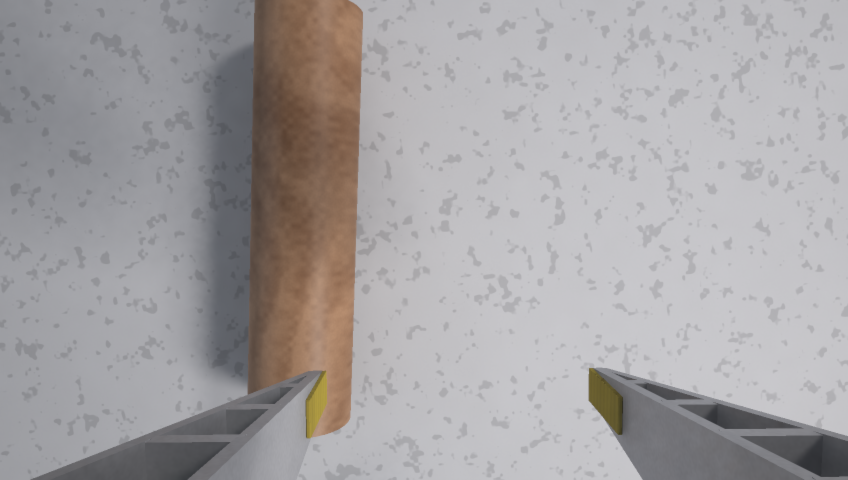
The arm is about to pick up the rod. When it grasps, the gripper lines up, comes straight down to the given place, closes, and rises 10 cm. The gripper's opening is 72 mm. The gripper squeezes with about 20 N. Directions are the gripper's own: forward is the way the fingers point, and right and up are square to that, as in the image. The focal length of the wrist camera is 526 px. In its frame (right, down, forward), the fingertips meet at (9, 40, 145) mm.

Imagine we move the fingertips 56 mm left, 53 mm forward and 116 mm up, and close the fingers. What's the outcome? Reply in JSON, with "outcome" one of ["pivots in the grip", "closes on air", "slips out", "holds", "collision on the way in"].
{"outcome": "holds"}

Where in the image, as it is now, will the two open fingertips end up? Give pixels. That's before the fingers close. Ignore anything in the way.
(189, 20) and (389, 19)

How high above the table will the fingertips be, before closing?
19 mm
